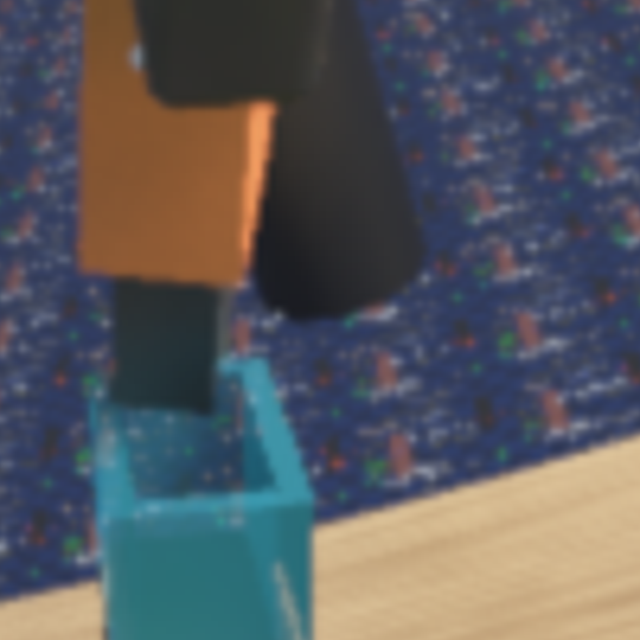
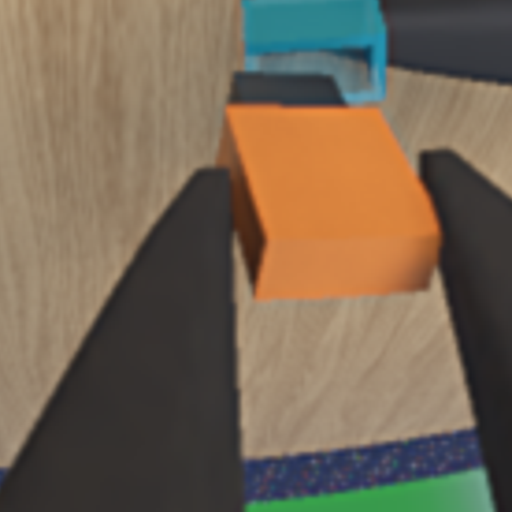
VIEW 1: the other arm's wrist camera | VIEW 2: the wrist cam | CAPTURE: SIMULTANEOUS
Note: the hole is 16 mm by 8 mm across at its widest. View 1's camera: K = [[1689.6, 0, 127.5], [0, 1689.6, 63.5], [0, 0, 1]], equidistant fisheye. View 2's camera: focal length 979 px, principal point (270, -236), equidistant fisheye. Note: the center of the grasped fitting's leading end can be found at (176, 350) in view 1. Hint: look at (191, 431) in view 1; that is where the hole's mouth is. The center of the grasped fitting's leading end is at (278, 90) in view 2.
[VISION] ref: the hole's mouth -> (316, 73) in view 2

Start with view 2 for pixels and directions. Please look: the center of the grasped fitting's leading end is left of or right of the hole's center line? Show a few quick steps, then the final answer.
Tip at (278, 90), hole at (316, 73)
Gap along the axis ≈ 3.0 mm
Pushed straight in, it lands at (277, 77)
Its miss has a component of 39.3 px left
Scale that way ≈ 7.22 px/mm
Offset = 39.3 / 7.22 = 5.4 mm
=> left
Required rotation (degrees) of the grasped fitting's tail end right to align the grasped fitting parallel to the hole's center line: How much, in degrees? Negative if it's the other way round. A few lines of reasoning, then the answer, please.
Tip at (278, 90)
30 mm back along its center line: (337, 232)
If it were straight, that would be at (295, 247)
The difference has a component of 43.6 px right
At about 9.03 px/mm, that's 43.6 / 9.03 = 4.8 mm
Its tail end leans asin(4.8 / 30) = 9° that way, so its tip points left
=> -9
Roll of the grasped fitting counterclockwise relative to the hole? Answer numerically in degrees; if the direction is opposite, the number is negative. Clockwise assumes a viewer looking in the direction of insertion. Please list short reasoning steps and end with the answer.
Across its tip, its midline runs from (231, 88) to (325, 91)
Matched to the hole, that would run from (230, 97) to (325, 82)
So it's rolled about 13° clockwise
=> -13
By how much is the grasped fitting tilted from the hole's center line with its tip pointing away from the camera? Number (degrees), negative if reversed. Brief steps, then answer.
If it were straight, the grasped fitting would be seen about 37° from end-on
It's seen about 35° from end-on
Its tail end leans 37 - 35 = 2° closer to the camera, so its tip points farther from the camera
=> 2
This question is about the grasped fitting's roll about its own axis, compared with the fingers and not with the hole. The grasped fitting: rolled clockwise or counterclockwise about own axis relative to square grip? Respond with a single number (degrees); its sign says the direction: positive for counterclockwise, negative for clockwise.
-12
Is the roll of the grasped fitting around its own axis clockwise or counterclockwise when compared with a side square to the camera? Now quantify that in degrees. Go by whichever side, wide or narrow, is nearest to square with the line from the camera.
clockwise, 28 degrees
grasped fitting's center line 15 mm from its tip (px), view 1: (185, 132)
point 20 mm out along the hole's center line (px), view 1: (181, 109)
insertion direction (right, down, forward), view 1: [0.04, 0.97, 0.25]
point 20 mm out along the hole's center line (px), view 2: (331, 167)
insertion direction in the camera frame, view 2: [-0.05, -0.31, 0.95]
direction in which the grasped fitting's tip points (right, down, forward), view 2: [-0.21, -0.24, 0.95]
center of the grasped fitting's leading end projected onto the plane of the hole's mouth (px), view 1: (177, 393)
